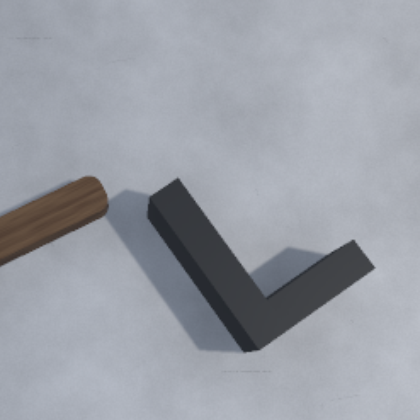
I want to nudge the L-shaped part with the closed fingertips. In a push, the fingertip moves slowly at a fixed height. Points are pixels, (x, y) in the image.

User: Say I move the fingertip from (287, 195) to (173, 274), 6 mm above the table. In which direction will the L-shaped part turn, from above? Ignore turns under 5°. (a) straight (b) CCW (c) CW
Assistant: b

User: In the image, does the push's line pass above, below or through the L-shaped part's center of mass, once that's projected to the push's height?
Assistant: Above it

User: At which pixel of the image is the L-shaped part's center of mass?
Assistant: (247, 276)

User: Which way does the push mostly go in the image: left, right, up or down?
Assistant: left
